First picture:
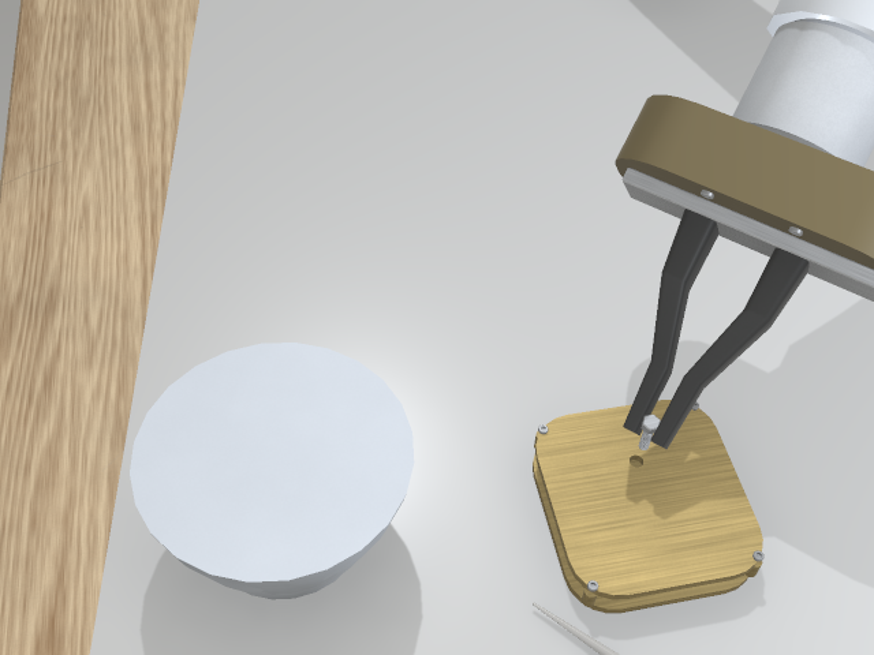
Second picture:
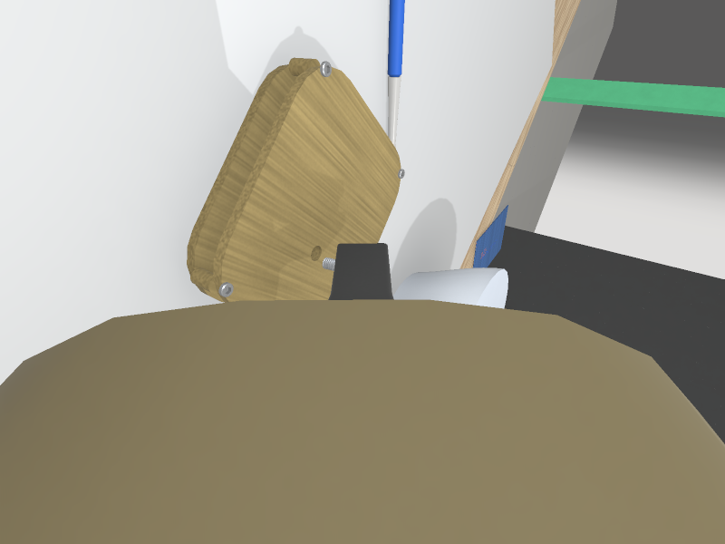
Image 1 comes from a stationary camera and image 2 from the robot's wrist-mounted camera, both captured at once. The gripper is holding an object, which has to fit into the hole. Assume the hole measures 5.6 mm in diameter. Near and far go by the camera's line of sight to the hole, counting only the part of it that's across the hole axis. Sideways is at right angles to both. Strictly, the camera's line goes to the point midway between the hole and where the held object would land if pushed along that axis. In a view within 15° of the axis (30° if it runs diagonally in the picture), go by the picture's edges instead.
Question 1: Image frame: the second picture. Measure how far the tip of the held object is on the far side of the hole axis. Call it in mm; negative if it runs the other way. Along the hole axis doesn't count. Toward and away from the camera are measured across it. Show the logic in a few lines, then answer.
The second picture: tip at (325, 262), hole at (316, 253)
The first picture: tip at (643, 446), hole at (636, 461)
Let g be the gap along the axis, d the offset away from the second picture's camera, and s the offset downward in the second picture
s ≈ 2.0 mm
In the second picture it looks 3.8 mm out along the axis: 0.8 g + 0.6 d - 0.01 s = 3.8
In the first picture it looks 6.5 mm out along the axis: 0.56 g - 0.51 d + 0.65 s = 6.5
Solving: g = 6.8 mm, d = -2.7 mm
Final answer: -2.7
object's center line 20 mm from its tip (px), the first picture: (651, 422)
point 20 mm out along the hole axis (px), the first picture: (645, 432)
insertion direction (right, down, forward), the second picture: [-0.83, -0.30, 0.48]
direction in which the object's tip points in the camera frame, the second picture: [-0.89, -0.21, 0.41]
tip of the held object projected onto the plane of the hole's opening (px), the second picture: (309, 257)
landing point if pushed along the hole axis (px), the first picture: (640, 455)

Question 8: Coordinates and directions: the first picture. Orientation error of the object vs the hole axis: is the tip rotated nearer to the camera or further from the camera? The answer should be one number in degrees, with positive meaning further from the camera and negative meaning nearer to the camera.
+7

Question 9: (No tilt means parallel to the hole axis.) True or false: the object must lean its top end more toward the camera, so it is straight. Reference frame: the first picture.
False
